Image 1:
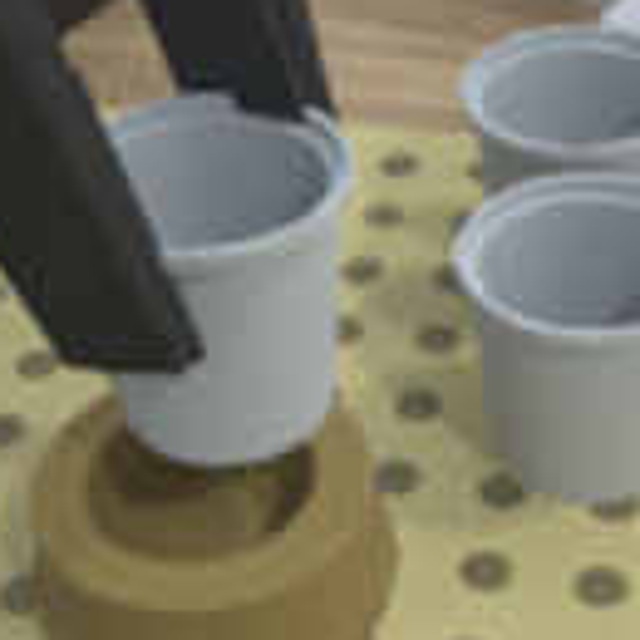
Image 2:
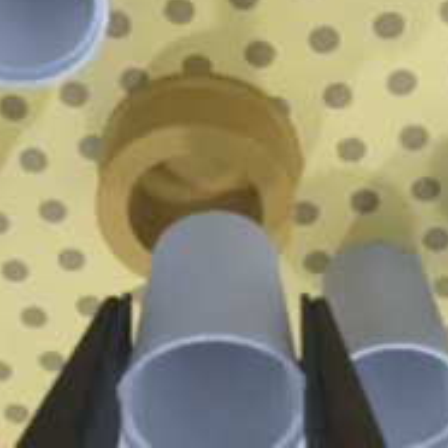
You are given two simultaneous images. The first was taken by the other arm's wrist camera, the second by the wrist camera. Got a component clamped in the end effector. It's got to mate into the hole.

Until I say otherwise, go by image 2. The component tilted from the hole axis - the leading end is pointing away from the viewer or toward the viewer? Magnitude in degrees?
0°
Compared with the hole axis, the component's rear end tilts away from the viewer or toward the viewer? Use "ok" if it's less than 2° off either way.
ok
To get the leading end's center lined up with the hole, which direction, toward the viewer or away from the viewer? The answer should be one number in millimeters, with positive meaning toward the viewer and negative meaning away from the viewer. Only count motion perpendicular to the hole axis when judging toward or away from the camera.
2.5
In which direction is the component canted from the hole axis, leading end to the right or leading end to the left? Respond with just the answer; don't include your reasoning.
Left
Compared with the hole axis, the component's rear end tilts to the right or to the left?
Right
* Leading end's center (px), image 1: x=229, y=393
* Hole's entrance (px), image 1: x=199, y=475
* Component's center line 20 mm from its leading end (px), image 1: x=212, y=250
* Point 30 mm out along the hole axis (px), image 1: x=165, y=274
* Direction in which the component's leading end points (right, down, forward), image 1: [0.08, 0.80, 0.59]
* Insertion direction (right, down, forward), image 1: [0.10, 0.78, 0.62]
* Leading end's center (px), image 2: x=214, y=264
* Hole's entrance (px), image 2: x=195, y=212
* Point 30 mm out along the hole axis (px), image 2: x=182, y=340
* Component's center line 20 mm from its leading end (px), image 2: x=214, y=356
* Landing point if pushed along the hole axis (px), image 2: x=217, y=224
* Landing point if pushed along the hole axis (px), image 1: x=239, y=458
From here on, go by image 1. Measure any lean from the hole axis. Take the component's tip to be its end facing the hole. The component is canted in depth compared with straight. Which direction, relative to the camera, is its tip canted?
Toward the camera
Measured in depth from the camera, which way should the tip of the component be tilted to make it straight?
Away from the camera
